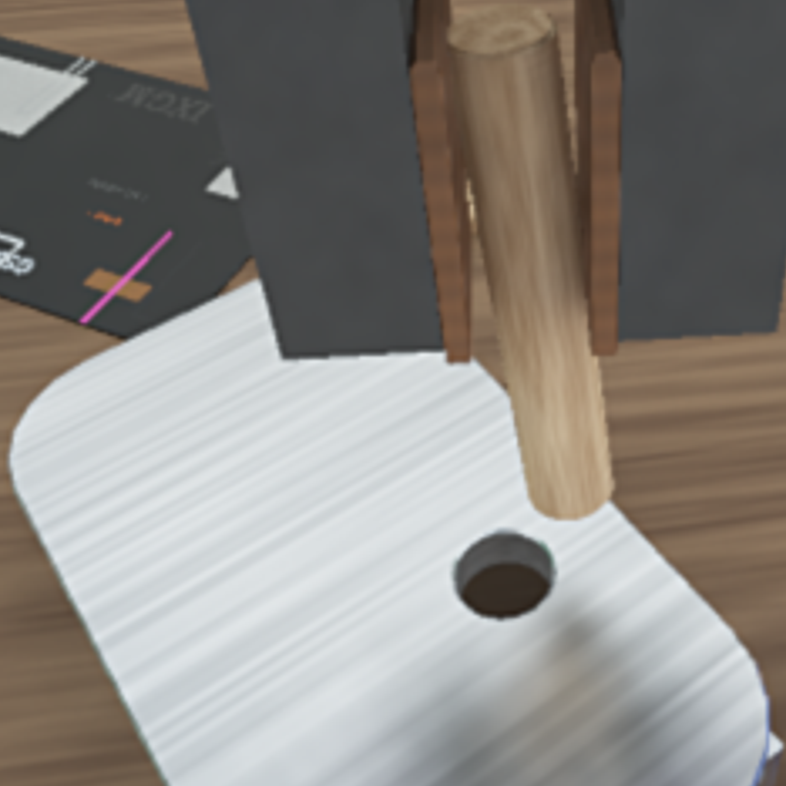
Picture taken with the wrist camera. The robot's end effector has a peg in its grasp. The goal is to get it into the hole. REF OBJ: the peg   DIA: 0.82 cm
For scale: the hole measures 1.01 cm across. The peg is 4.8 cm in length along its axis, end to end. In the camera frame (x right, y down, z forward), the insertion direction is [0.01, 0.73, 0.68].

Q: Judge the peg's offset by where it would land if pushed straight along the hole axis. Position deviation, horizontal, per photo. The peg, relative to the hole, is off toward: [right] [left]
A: Right
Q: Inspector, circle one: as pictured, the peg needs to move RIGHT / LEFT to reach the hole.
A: Left
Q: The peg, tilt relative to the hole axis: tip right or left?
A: right
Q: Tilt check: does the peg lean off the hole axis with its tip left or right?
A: right
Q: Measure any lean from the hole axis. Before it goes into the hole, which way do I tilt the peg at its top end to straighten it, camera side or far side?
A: Camera side
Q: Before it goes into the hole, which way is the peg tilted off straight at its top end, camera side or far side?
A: Far side
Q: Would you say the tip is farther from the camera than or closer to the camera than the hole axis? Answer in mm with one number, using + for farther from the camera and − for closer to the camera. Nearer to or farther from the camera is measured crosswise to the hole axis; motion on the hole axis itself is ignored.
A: 1
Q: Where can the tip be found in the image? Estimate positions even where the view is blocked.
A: (570, 489)
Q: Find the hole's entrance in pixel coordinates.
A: (503, 572)
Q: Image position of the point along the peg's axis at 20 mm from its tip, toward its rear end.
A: (545, 331)
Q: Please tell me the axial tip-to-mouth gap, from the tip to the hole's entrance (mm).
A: 13
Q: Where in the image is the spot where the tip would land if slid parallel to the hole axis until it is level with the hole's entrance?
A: (571, 563)
